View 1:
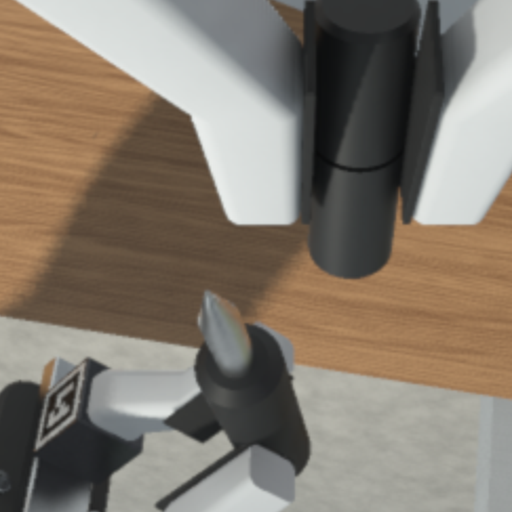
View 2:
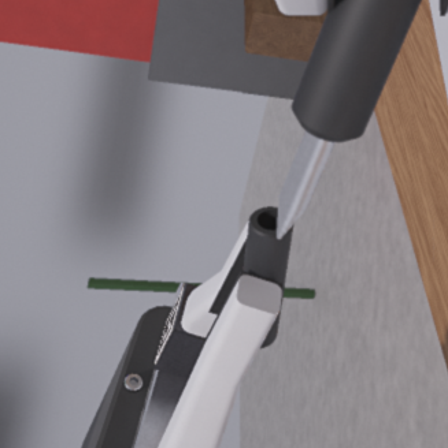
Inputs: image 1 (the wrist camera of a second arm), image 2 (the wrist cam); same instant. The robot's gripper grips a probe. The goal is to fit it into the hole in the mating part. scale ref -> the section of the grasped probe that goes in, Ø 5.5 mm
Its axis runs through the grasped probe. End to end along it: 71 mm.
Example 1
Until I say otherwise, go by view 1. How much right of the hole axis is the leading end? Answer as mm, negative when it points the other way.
-16.5

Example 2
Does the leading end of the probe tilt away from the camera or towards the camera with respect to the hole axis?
Towards

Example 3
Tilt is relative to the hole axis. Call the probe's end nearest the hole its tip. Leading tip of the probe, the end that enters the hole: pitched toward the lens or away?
Toward the lens

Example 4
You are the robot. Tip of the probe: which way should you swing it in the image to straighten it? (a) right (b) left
a

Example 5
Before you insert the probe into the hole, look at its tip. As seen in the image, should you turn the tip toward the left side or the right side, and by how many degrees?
The right side, 6 degrees

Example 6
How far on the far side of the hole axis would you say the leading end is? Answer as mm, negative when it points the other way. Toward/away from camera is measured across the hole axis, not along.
2.1

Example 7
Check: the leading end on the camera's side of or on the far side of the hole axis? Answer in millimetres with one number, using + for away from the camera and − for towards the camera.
2.1
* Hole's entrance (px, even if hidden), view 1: (349, 248)
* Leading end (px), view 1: (207, 293)
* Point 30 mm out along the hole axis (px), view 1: (339, 388)
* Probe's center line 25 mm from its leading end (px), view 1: (238, 364)
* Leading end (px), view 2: (278, 237)
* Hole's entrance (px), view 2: (271, 220)
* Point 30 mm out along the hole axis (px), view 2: (287, 96)
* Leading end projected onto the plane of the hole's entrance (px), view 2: (272, 282)
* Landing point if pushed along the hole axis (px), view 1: (201, 236)
